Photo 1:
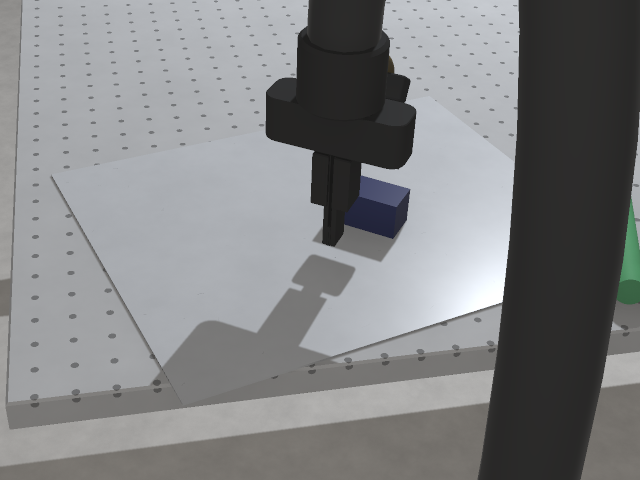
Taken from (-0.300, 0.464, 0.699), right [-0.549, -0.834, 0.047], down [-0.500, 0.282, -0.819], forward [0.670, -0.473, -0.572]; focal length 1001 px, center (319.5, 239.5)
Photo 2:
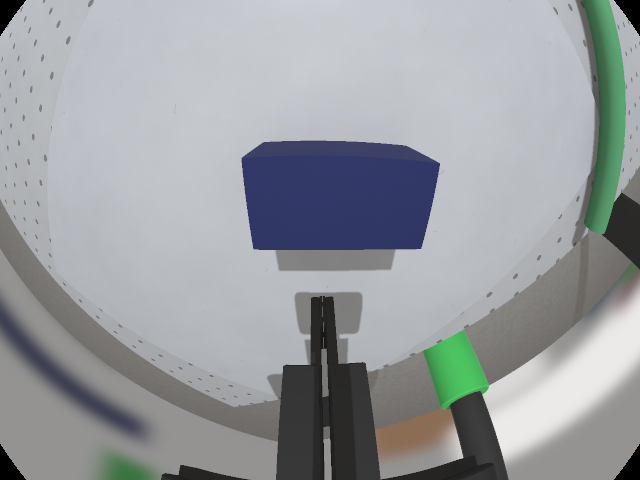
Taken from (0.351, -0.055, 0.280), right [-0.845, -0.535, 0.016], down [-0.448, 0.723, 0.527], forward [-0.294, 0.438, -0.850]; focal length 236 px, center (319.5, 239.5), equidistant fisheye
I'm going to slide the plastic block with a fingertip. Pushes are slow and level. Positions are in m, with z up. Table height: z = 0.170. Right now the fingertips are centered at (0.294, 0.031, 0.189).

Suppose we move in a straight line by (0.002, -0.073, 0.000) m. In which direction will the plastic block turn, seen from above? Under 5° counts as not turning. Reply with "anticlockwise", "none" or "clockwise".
anticlockwise

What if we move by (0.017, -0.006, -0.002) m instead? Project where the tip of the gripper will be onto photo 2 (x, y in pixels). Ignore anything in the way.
(302, 288)

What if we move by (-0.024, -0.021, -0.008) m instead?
(375, 291)
